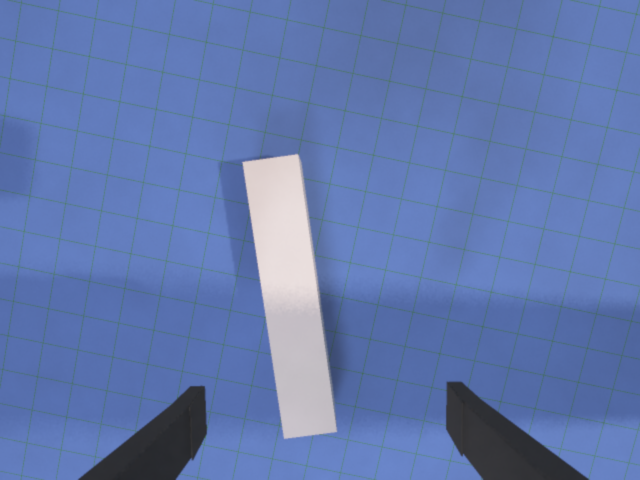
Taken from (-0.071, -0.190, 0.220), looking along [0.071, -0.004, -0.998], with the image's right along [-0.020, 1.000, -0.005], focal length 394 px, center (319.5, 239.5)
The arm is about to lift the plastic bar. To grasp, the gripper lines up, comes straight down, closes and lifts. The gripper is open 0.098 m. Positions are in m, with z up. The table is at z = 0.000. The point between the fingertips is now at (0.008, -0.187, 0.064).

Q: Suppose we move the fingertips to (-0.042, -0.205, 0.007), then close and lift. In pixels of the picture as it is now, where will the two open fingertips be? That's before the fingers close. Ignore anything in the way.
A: (204, 266) and (383, 263)

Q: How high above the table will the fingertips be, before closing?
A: 0.007 m

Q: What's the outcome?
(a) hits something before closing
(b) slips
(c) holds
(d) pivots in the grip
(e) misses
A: c

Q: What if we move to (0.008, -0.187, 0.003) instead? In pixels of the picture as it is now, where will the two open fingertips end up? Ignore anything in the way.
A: (238, 355) and (411, 352)

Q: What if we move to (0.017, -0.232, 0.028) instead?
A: (139, 388) and (333, 384)

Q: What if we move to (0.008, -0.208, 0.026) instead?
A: (188, 371) and (382, 367)

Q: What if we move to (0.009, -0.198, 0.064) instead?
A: (179, 410) and (418, 406)

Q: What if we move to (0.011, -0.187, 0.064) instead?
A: (206, 415) and (445, 411)
